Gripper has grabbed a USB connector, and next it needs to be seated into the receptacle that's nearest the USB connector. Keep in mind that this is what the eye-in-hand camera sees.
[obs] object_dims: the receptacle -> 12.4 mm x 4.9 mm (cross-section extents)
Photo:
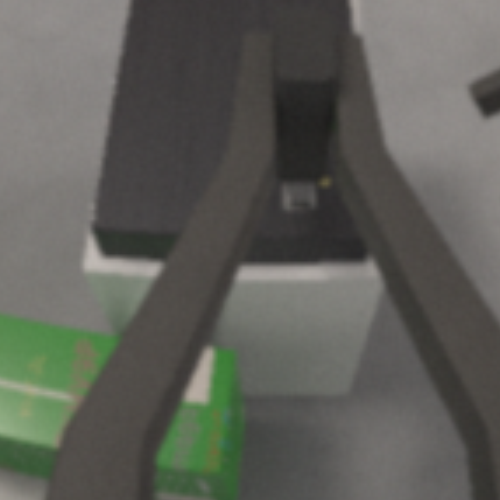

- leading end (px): [299, 179]
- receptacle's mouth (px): [299, 182]
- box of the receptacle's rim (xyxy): [287, 158, 311, 207]
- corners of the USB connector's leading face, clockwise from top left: [287, 155], [309, 155], [310, 203], [288, 204]
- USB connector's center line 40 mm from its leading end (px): [304, 66]
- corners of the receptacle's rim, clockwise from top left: [287, 158], [310, 158], [311, 207], [287, 207]
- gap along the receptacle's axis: 2 mm
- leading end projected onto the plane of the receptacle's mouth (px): [298, 183]

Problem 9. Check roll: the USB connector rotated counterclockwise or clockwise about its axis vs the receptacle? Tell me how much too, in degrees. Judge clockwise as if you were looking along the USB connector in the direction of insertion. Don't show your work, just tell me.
0°

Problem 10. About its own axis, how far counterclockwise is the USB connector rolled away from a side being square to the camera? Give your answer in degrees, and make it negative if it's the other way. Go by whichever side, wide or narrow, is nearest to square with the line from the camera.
3
